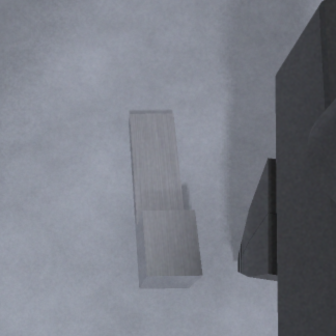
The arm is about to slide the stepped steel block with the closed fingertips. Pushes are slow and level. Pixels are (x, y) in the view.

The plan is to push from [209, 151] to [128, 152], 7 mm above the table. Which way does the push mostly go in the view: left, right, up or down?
left

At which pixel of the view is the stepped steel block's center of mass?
[162, 219]

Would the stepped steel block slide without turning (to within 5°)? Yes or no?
No
